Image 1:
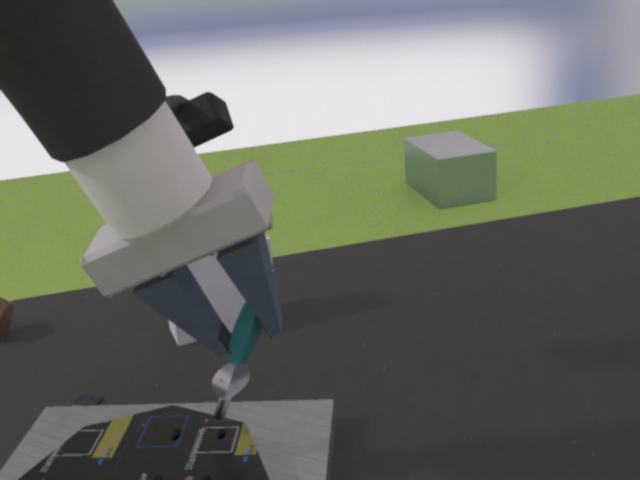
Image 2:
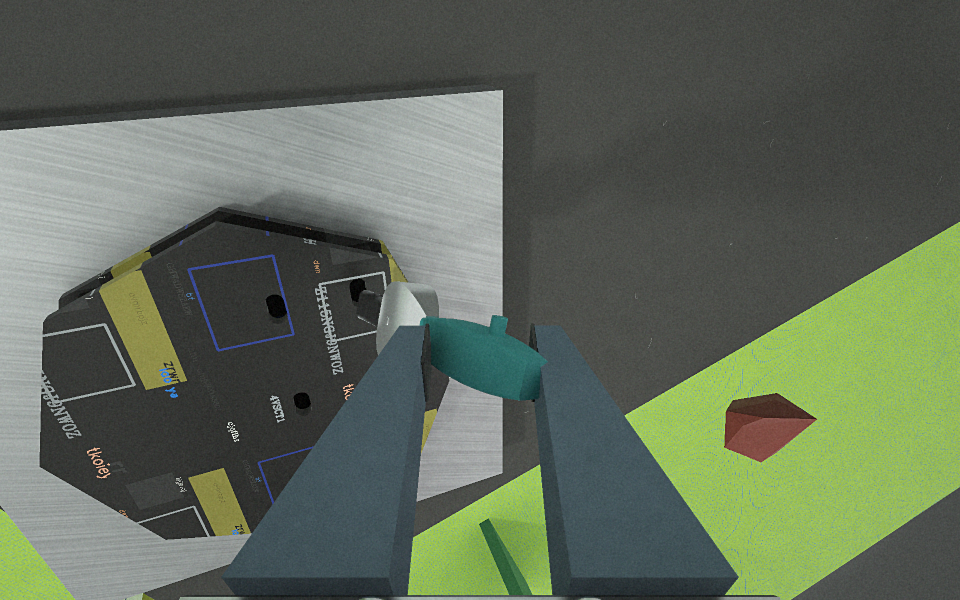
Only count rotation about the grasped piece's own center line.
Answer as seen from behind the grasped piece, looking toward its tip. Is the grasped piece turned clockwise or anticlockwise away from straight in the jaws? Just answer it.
Clockwise

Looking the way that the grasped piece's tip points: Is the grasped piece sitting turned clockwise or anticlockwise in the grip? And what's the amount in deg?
15° clockwise
